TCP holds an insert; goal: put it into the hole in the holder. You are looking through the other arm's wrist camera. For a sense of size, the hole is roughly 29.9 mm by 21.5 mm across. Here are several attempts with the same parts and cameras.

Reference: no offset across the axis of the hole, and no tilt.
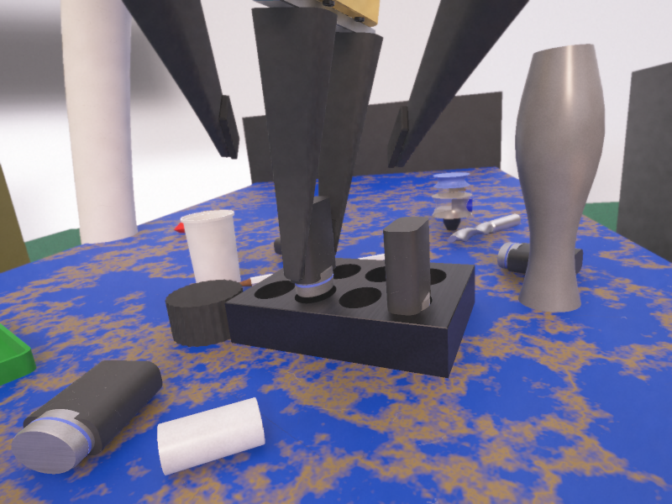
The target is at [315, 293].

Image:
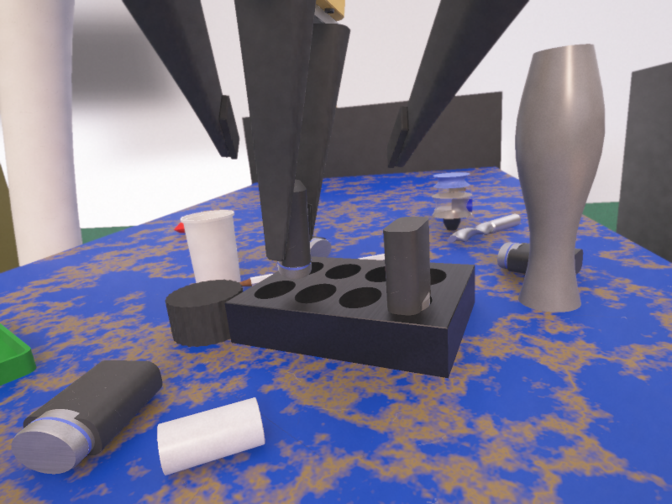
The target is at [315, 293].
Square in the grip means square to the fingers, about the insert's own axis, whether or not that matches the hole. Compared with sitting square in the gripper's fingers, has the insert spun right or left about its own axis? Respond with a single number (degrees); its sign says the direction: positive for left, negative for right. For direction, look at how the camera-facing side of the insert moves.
-29
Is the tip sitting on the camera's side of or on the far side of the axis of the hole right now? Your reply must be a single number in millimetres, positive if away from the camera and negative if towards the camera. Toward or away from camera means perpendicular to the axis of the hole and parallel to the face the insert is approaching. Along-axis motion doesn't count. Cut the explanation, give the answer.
11.1
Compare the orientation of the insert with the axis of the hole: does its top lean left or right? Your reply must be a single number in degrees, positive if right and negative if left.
2
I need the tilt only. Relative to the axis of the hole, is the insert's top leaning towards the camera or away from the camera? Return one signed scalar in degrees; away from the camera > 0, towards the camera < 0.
-6
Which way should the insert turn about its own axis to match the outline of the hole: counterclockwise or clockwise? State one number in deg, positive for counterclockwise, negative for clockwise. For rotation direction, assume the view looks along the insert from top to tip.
-37
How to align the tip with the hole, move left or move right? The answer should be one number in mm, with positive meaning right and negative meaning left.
10.3

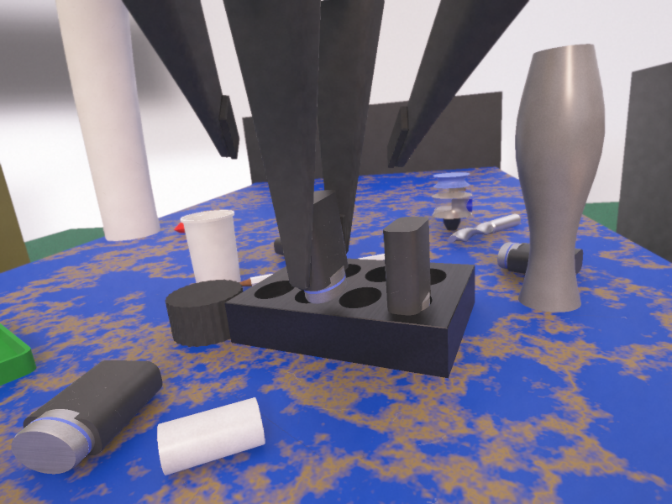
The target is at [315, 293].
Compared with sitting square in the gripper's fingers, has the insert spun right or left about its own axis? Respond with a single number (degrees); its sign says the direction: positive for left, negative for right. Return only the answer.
0
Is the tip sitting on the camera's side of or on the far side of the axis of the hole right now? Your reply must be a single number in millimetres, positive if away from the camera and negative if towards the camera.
-18.8
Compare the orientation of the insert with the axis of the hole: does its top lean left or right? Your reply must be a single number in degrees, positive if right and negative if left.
-5
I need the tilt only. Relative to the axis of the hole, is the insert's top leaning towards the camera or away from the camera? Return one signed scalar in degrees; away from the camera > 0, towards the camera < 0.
-4
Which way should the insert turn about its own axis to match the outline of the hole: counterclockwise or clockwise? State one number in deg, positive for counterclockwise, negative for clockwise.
4
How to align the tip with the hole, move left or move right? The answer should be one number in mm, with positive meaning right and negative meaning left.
-6.0

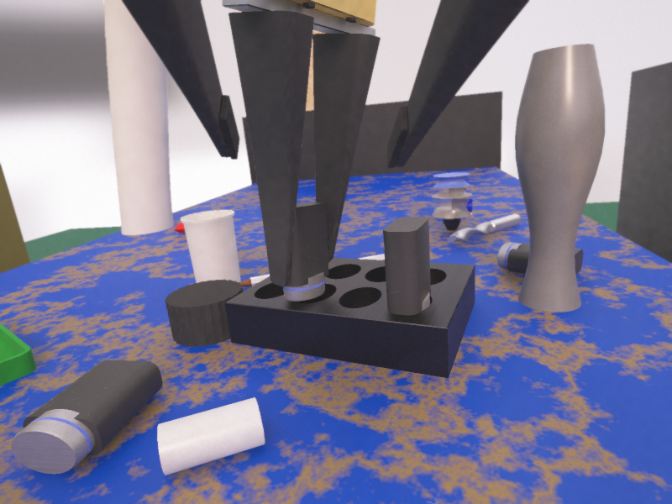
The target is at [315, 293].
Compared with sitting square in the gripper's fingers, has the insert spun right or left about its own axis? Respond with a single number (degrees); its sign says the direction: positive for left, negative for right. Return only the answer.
0
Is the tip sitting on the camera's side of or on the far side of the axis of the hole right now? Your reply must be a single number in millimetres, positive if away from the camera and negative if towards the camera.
-3.9
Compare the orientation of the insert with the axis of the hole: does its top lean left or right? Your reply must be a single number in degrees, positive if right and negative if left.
3
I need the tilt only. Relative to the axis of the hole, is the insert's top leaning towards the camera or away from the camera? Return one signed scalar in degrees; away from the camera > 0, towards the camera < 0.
5
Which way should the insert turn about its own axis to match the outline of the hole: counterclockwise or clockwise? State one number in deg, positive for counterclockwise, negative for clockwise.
7
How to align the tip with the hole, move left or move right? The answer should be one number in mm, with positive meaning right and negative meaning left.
6.0

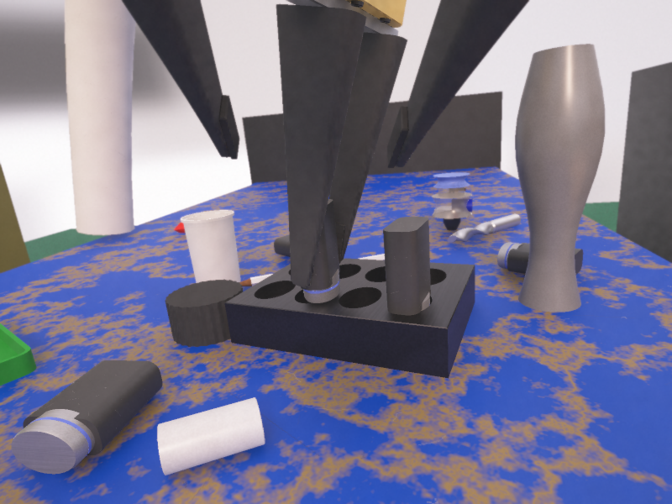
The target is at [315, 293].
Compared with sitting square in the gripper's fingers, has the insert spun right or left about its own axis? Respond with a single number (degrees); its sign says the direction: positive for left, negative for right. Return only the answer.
-12
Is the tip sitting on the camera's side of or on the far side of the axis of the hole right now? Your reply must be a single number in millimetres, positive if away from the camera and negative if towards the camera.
-5.8
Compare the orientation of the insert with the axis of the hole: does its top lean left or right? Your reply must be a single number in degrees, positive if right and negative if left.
-1
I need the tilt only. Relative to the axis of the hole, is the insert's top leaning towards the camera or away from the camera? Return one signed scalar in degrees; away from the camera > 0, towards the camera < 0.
-1
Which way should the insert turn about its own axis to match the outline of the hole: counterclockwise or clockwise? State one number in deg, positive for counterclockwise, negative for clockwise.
-12
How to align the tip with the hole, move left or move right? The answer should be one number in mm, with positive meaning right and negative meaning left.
-3.7

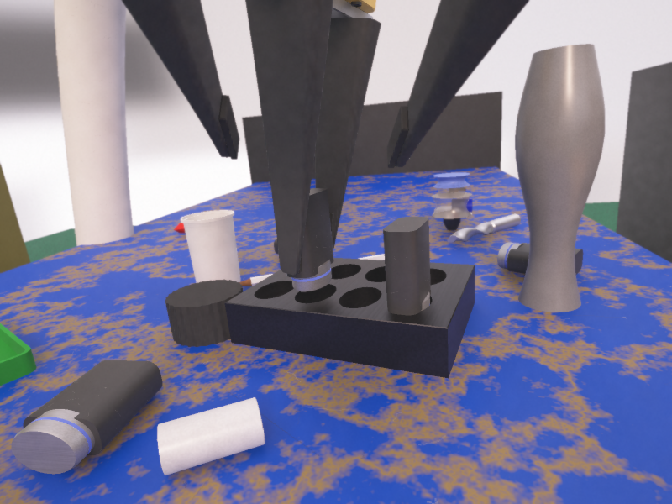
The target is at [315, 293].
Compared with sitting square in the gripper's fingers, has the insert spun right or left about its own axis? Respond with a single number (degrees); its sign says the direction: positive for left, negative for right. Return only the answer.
0
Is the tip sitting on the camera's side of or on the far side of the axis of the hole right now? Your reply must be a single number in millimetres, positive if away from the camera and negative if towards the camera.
-5.2
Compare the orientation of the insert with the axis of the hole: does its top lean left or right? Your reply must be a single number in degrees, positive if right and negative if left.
0
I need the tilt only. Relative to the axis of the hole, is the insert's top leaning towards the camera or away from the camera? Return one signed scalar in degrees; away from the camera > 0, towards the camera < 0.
0
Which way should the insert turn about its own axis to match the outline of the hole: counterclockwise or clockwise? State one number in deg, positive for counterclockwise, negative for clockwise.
0
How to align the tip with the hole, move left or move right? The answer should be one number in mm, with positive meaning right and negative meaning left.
1.1

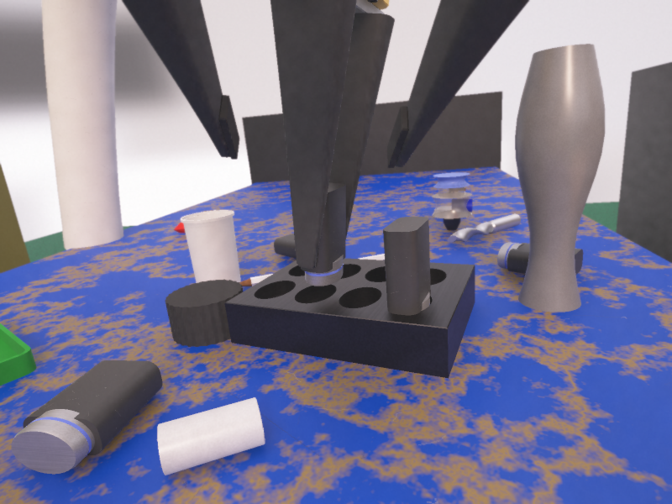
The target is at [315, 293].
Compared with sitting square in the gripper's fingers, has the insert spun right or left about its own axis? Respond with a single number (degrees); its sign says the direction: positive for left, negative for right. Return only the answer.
0
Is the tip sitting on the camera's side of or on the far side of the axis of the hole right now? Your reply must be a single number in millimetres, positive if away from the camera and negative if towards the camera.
-3.7
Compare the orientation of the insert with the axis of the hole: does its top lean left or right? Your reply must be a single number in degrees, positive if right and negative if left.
5
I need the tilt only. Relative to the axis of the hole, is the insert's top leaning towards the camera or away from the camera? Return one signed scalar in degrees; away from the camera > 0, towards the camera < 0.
-3
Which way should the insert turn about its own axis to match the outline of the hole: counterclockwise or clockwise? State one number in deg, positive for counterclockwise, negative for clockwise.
-3
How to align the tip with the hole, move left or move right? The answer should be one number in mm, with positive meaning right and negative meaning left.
-5.5

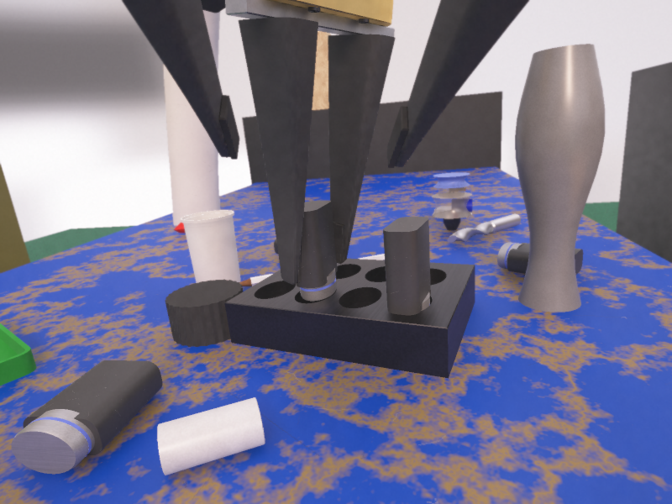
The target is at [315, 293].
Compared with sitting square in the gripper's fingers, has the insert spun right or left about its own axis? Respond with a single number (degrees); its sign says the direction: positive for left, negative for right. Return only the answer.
-22
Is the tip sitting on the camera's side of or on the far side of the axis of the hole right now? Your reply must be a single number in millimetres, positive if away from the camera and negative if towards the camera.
0.8
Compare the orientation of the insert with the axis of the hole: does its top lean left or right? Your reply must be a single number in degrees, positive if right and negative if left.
0
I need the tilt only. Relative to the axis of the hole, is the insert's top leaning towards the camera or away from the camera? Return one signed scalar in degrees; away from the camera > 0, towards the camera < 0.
0
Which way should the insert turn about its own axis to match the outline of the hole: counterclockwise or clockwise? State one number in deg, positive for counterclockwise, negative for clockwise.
-8
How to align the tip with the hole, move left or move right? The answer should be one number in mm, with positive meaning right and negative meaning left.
-1.9
